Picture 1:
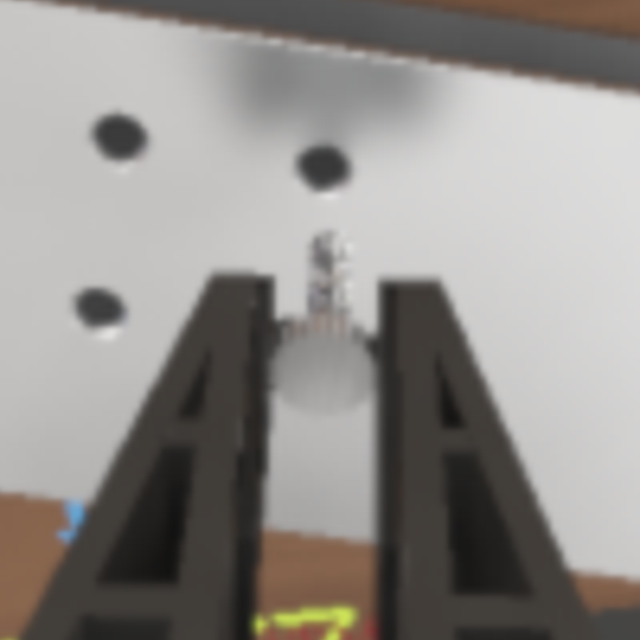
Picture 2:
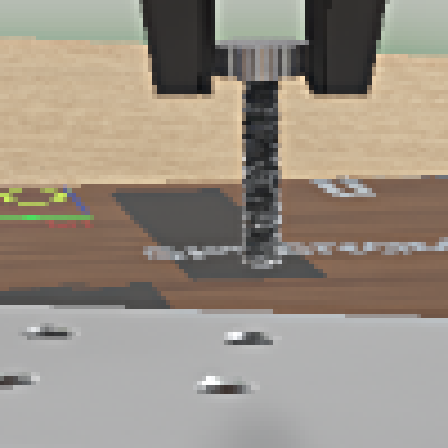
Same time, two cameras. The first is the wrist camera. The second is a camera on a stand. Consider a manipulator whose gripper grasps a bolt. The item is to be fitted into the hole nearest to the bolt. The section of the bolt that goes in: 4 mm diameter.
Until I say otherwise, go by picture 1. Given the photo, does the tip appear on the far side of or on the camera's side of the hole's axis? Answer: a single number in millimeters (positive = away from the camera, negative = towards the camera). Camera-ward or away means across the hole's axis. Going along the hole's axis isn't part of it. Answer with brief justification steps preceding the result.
Picture 1: tip at (331, 246), hole at (323, 171)
Picture 2: tip at (261, 262), hole at (249, 338)
Let g be the gap along the axis, d the offset away from picture 1's camera, and s the offset to the right in picture 1
s ≈ 1.1 mm
In picture 1 it looks 7.3 mm out along the axis: 0.48 g + 0.88 d = 7.3
In picture 2 it looks 7.6 mm out along the axis: 0.98 g - 0.22 d = 7.6
Solving: g = 8.6 mm, d = 3.6 mm
=> 3.6
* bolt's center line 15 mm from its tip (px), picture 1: (325, 332)
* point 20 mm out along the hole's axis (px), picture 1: (318, 276)
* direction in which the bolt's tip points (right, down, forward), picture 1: [0.04, -0.53, 0.85]
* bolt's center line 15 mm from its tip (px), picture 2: (260, 111)
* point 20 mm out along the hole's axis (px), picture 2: (251, 142)
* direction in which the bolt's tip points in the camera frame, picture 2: [0.02, 0.97, 0.24]
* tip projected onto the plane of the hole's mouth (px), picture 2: (260, 346)
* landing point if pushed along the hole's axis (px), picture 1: (332, 203)
